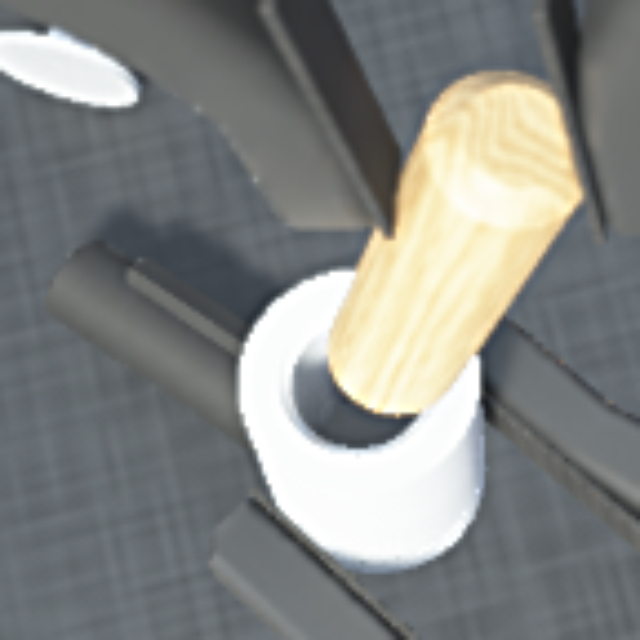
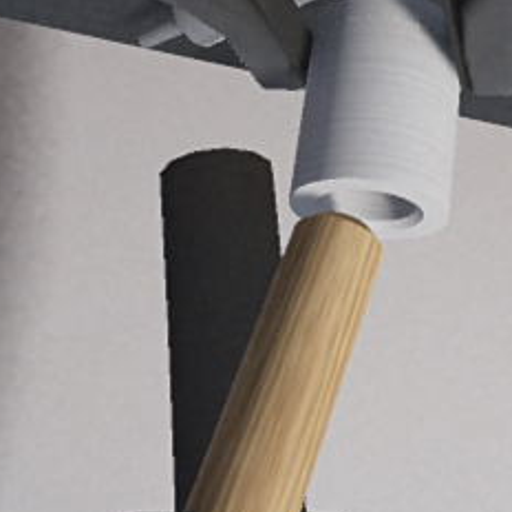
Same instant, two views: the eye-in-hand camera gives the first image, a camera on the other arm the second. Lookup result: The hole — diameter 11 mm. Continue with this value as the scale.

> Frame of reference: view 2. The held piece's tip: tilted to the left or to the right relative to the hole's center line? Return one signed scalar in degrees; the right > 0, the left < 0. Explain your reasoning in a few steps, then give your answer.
Tip at [343, 228]
30 mm back along its center line: [255, 477]
If it were straight, that would be at [309, 496]
The difference has a component of 54.6 px to the left
At about 9.92 px/mm, that's 54.6 / 9.92 = 5.5 mm
Its back end leans asin(5.5 / 30) = 11° that way, so its tip points to the right
Final answer: 11
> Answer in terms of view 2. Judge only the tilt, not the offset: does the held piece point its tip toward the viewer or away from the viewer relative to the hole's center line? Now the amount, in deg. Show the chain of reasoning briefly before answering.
If it were straight, the held piece would be seen about 70° from end-on
It's seen about 61° from end-on
Its back end leans 70 - 61 = 9° toward the viewer, so its tip points away from the viewer
Final answer: Away, 9°
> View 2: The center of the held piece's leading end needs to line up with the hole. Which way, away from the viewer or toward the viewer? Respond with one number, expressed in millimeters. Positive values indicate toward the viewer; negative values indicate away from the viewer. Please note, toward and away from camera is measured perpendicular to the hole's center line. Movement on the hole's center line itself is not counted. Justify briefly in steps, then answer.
View 2: tip at [343, 228], hole at [369, 211]
View 1: tip at [391, 356], hole at [359, 379]
Let g be the gap along the axis, d the offset away from view 2's camera, and s the offset to the right in view 2
s ≈ -2.7 mm
In view 2 it looks 2.3 mm out along the axis: 0.93 g + 0.37 d = 2.3
In view 1 it looks 1.2 mm out along the axis: 0.34 g + 0.88 d - 0.34 s = 1.2
Solving: g = 2.8 mm, d = -0.8 mm
Final answer: -0.8
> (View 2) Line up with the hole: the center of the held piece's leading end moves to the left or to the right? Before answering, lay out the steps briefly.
Tip at [343, 228], hole at [369, 211]
Gap along the axis ≈ 2.8 mm
Pushed straight in, it lands at [346, 206]
Its miss has a component of 23.5 px to the left
Scale that way ≈ 8.57 px/mm
Offset = 23.5 / 8.57 = 2.7 mm
Final answer: Right
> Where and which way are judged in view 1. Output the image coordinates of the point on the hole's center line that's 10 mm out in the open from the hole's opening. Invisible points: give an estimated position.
[349, 334]
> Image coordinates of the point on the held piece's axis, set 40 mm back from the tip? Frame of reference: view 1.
[506, 155]
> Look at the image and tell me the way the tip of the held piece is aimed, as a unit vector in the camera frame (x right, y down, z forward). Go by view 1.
[-0.32, 0.33, 0.89]
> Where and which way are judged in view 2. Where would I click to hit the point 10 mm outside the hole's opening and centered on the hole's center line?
[359, 292]
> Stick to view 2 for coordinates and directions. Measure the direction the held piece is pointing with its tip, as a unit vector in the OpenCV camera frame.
[0.20, -0.79, 0.58]
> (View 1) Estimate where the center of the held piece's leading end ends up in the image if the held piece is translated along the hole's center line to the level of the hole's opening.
[393, 368]
